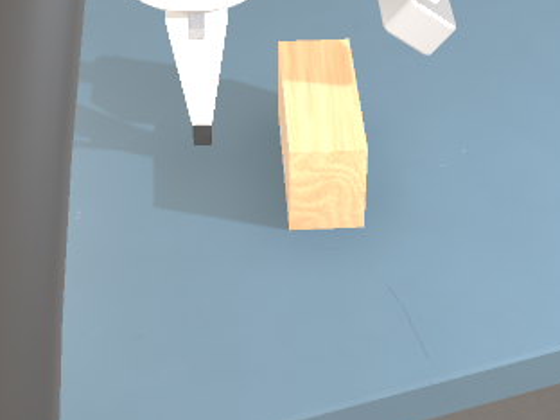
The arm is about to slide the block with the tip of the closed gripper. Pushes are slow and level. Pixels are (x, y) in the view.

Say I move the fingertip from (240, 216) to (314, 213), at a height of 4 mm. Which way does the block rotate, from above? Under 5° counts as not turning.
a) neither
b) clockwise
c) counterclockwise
c
